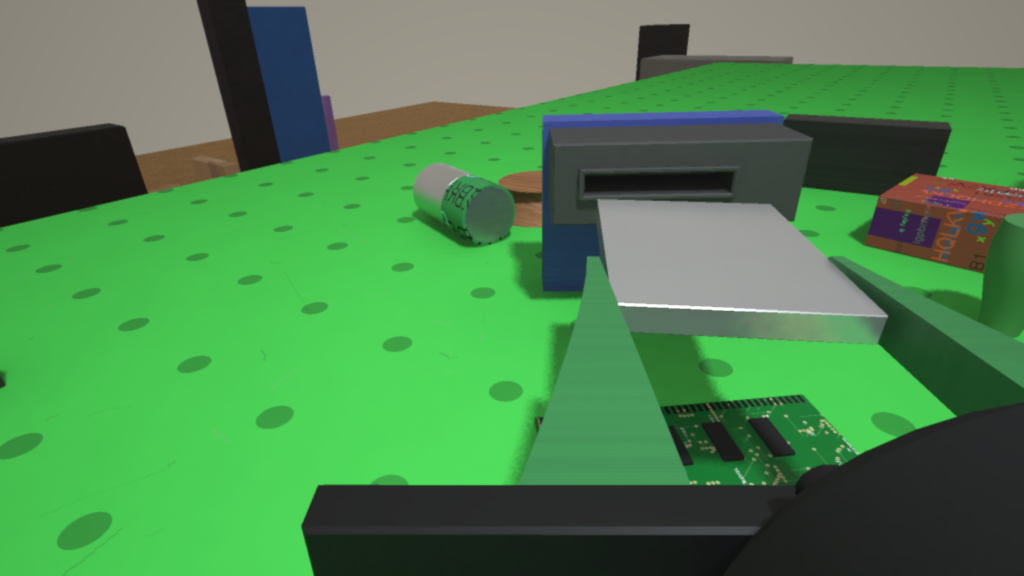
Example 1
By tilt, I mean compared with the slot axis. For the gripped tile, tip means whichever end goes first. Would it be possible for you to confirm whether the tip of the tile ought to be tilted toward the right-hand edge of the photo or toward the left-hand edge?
It ought to be tilted toward the left-hand edge.
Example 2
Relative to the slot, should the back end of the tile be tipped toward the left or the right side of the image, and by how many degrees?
Toward the right side, 4.2 degrees
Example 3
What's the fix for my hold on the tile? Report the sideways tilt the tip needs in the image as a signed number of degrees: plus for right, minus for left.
-4.2°
